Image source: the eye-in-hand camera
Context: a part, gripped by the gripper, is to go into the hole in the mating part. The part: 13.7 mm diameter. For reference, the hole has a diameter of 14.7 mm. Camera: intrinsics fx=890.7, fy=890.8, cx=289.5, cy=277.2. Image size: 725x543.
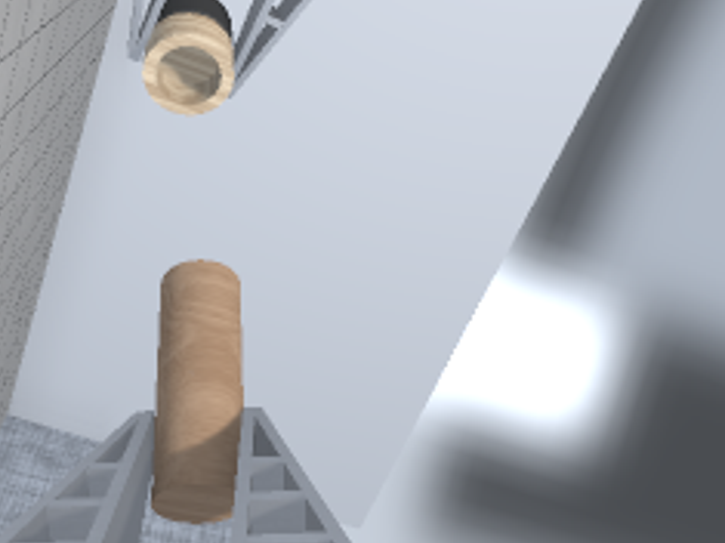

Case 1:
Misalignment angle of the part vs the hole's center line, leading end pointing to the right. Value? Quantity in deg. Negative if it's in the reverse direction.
0
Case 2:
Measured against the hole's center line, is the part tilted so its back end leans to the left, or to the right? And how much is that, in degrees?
0 degrees
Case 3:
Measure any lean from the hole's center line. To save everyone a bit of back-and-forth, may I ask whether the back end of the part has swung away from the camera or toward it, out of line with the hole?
Away
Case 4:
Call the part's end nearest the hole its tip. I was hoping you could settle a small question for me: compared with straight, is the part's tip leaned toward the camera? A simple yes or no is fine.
Yes
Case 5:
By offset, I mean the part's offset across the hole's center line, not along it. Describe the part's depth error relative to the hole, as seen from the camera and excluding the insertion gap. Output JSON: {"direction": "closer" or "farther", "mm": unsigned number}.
{"direction": "farther", "mm": 4.3}
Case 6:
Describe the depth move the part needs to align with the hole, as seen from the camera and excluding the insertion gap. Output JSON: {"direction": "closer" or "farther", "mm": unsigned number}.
{"direction": "closer", "mm": 4.3}
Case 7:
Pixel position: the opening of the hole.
(188, 76)
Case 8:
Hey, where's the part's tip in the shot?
(200, 285)
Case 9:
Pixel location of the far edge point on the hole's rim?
(188, 104)
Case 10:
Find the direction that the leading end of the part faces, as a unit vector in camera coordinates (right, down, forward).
[-0.05, -0.78, 0.62]
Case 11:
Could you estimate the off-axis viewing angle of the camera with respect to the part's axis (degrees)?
52 degrees
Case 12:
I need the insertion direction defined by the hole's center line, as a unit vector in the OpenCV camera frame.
[-0.07, -0.68, 0.73]
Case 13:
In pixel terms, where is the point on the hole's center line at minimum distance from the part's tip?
(181, 266)
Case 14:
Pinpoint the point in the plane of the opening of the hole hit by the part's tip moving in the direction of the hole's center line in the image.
(202, 93)
